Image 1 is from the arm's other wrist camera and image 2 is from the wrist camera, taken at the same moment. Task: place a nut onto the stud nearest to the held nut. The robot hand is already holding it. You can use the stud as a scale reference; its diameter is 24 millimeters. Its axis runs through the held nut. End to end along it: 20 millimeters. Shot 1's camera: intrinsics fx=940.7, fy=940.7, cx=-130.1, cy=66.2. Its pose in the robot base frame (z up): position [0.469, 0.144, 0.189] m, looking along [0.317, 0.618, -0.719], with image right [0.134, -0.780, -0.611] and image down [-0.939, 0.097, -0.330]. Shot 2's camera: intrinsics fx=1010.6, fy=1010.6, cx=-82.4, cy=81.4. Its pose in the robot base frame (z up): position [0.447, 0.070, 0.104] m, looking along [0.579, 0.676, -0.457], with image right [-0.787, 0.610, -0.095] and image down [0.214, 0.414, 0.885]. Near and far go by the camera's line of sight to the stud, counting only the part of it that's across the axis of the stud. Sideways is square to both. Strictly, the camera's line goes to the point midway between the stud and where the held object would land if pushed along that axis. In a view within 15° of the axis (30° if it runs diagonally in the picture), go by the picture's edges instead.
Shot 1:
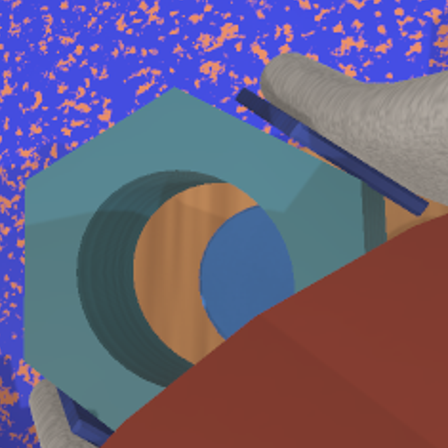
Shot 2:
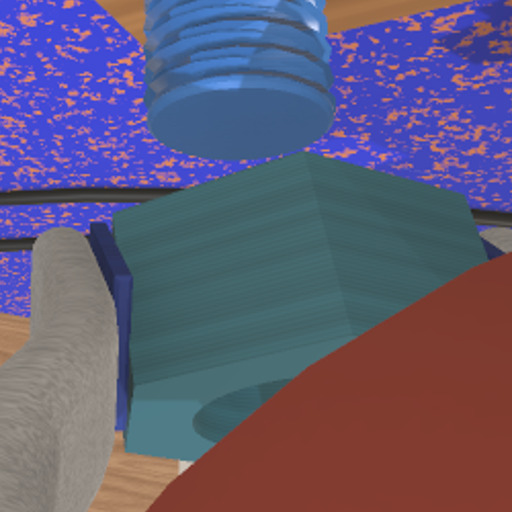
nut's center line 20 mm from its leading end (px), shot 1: [179, 277]
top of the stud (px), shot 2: [238, 126]

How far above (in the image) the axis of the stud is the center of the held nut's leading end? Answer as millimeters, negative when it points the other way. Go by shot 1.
-2.9

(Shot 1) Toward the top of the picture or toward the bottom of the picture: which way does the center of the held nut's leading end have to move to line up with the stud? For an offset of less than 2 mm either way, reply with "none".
up
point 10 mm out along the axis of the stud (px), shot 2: [242, 199]
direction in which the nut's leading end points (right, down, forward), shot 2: [0.01, -0.80, 0.60]
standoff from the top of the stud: 15.8 mm
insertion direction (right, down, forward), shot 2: [0.09, -0.88, 0.46]
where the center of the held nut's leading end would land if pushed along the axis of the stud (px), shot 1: [262, 295]
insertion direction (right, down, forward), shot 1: [0.61, 0.33, 0.72]
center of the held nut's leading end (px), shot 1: [224, 276]

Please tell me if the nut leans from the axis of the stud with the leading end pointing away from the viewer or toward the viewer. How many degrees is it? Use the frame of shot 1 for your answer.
away, 8°

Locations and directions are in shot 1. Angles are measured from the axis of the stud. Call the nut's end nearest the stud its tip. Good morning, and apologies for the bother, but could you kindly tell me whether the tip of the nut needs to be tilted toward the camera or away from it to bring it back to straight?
Toward
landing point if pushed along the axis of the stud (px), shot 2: [261, 129]
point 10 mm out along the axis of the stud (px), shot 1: [254, 267]

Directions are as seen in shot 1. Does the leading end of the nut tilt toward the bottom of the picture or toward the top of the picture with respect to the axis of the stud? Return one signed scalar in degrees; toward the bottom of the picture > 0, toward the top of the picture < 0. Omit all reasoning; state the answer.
-7
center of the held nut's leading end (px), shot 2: [269, 247]
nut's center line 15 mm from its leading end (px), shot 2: [296, 367]

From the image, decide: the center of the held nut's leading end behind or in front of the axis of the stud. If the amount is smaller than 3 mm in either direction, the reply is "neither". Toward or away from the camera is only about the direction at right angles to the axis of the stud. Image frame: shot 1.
neither

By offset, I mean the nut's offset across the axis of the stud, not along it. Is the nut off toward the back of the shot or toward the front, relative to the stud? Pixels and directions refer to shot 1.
Toward the back
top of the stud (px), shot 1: [277, 280]

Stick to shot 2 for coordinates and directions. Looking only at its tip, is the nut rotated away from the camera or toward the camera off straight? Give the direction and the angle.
Away from the camera, 8°

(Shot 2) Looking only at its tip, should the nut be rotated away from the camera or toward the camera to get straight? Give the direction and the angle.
Toward the camera, 8°

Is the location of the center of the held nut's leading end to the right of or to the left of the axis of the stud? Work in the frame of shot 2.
right
